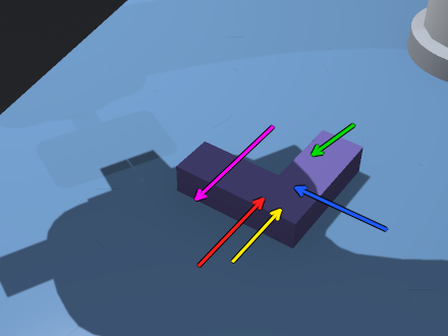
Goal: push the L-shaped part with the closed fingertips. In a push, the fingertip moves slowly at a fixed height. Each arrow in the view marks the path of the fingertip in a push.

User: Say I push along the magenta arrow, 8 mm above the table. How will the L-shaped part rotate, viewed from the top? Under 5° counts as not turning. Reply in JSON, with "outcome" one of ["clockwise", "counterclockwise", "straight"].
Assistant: {"outcome": "counterclockwise"}
